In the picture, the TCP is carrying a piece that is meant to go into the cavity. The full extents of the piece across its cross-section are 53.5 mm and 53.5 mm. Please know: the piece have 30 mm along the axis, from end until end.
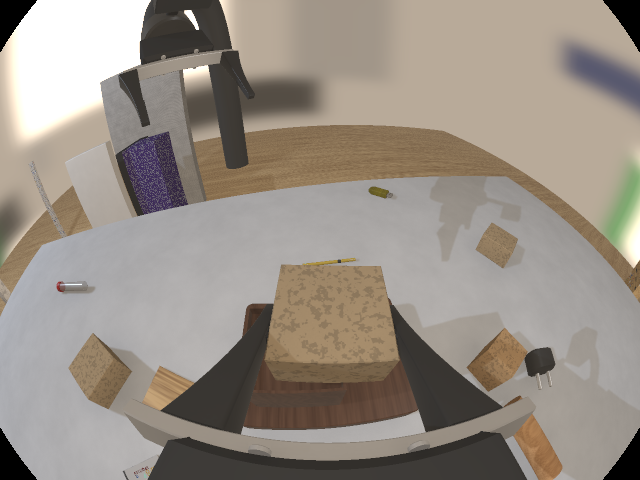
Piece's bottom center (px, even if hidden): (329, 337)
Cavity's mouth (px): (290, 345)
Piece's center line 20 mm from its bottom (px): (331, 318)
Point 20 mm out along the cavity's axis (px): (286, 329)
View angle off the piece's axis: 26.8°
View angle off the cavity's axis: 25.3°
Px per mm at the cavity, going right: 1.7
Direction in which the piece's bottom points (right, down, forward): [0.00, 0.78, 0.63]
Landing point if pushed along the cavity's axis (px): (329, 343)
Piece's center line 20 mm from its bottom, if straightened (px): (331, 318)
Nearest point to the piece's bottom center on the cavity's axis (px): (289, 339)
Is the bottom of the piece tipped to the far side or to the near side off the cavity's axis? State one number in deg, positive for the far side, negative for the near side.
0.0
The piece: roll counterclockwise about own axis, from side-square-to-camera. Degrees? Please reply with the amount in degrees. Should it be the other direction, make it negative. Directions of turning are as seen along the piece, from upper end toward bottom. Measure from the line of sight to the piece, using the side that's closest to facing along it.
+4.6
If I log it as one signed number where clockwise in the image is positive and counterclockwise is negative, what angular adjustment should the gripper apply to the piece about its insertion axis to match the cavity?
-5.3°
